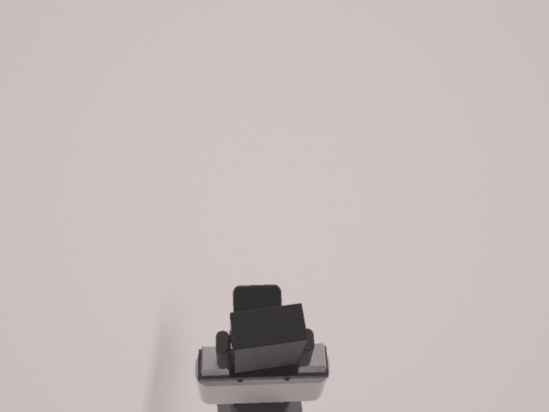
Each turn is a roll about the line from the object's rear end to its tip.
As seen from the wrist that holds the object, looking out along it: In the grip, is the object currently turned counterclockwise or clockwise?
clockwise
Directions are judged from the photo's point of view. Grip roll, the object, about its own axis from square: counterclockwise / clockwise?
counterclockwise
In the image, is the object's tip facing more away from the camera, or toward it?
toward
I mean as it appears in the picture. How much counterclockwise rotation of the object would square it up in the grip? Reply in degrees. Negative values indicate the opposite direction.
-6
